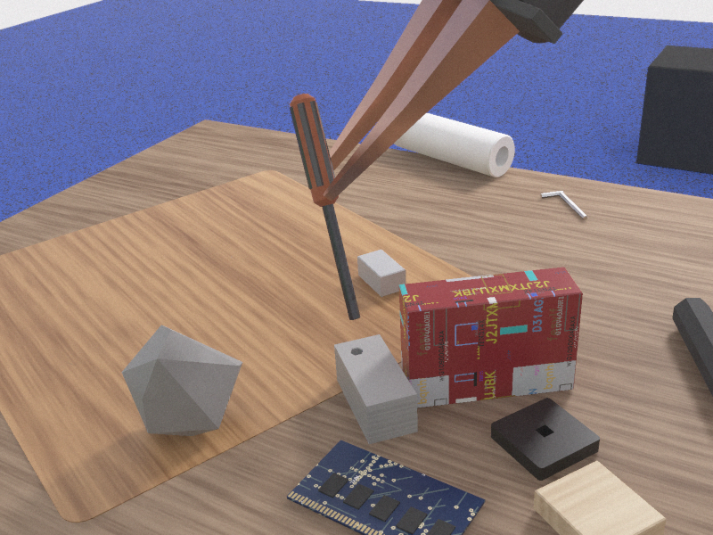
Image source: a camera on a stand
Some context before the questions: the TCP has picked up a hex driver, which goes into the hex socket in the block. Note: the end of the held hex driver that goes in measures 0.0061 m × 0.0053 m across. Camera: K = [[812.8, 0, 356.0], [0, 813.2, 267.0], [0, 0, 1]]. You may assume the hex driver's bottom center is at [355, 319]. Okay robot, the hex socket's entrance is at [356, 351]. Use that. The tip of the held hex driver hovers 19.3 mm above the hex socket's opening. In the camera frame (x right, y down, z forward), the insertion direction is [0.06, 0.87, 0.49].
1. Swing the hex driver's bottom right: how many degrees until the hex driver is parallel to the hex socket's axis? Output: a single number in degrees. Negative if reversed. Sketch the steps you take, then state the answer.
Bottom at [355, 319]
50 mm back along its center line: [332, 226]
If it were straight, that would be at [349, 234]
The difference has a component of 16.7 px left
At about 1.97 px/mm, that's 16.7 / 1.97 = 8.5 mm
Its back end leans asin(8.5 / 50) = 10° that way, so its bottom points right
Answer: -10
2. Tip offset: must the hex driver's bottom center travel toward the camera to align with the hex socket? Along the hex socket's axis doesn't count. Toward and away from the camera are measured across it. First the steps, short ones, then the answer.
Bottom at [355, 319], hex socket at [356, 351]
Gap along the axis ≈ 19.3 mm
Pushed straight in, it lands at [357, 349]
Its miss has a component of 1.9 px away from the camera
Scale that way ≈ 1.09 px/mm
Offset = 1.9 / 1.09 = 1.7 mm
Answer: yes
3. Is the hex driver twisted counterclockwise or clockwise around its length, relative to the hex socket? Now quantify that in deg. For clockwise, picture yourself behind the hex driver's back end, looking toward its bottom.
Hard to tell from this view: somewhere between 20 degrees clockwise and 16 degrees counterclockwise. I'd look again from closer, or from another side.
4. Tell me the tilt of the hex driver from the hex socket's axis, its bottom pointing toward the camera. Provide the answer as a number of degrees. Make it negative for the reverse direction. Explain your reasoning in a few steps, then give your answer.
If it were straight, the hex driver would be seen about 57° from end-on
It's seen about 84° from end-on
Its back end leans 84 - 57 = 27° away from the camera, so its bottom points toward the camera
Answer: 27
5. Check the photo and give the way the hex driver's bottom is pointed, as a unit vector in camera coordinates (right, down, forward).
[0.24, 0.97, 0.04]
